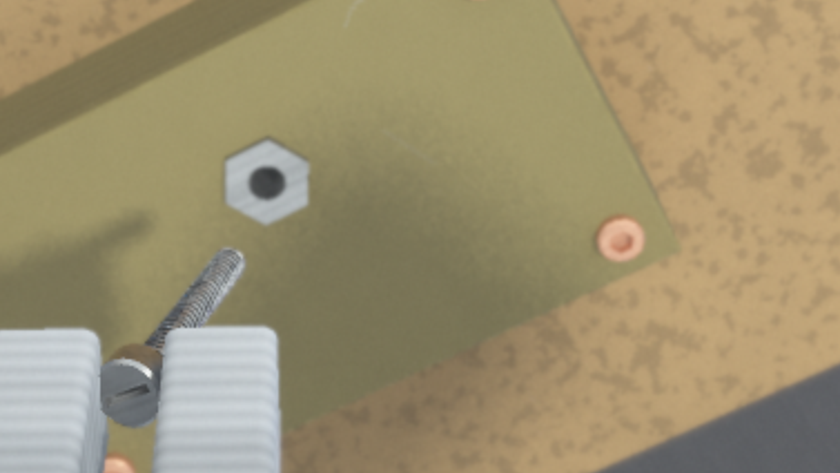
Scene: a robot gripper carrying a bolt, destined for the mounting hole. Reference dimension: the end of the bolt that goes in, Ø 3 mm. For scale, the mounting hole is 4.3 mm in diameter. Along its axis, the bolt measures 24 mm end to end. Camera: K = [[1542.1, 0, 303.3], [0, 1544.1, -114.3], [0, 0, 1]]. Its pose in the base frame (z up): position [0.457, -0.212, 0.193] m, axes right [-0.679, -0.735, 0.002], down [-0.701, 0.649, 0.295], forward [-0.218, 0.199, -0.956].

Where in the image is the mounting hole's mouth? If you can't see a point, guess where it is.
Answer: [267, 183]
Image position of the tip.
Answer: [230, 261]
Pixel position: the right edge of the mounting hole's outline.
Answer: [286, 184]
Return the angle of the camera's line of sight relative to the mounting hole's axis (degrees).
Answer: 28 degrees
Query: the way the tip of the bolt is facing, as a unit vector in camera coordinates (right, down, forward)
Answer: [0.28, -0.19, 0.94]
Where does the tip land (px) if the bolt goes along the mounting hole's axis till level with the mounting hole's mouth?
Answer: [242, 117]
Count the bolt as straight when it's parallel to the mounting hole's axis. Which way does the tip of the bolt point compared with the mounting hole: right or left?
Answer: Right
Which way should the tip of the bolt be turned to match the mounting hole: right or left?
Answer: Left
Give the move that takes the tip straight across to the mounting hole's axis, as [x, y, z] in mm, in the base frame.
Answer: [-7.6, 3.5, 0.0]
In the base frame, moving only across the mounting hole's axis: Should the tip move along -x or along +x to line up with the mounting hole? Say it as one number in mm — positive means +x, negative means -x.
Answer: -7.6
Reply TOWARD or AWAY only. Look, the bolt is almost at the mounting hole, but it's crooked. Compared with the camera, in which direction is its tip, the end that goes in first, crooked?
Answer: AWAY
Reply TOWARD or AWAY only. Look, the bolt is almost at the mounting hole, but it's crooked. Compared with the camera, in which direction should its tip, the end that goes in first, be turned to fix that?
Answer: TOWARD
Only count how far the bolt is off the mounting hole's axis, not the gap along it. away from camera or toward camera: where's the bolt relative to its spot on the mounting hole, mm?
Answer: toward camera, 7.8 mm
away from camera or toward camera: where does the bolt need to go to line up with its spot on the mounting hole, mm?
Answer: away from camera, 7.8 mm
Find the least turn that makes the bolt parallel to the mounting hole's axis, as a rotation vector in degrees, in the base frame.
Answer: [8, -15, 0]
